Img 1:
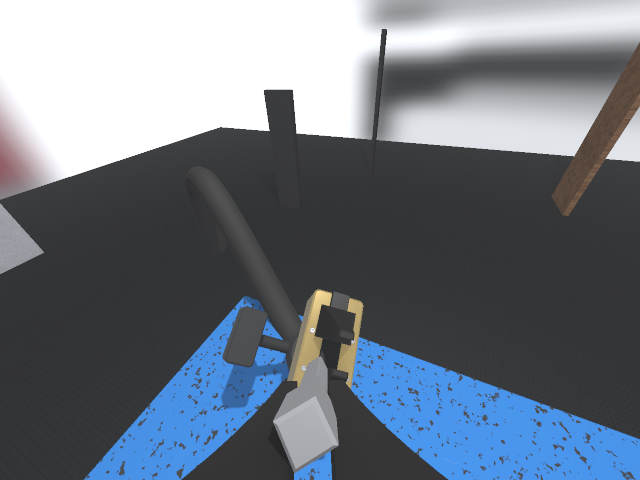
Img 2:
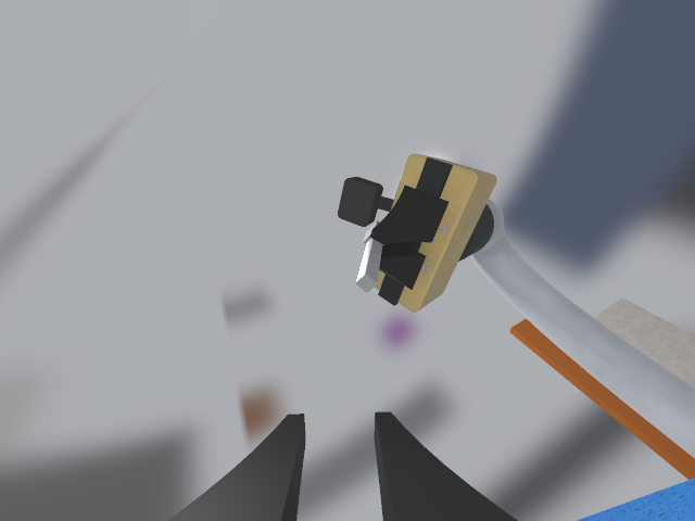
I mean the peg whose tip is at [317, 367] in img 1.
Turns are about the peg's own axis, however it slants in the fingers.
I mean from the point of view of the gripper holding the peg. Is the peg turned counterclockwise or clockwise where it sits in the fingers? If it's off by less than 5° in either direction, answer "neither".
counterclockwise
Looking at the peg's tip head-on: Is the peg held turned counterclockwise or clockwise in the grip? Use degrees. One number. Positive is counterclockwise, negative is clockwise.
-27
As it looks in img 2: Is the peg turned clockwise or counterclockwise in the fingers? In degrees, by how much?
27° clockwise
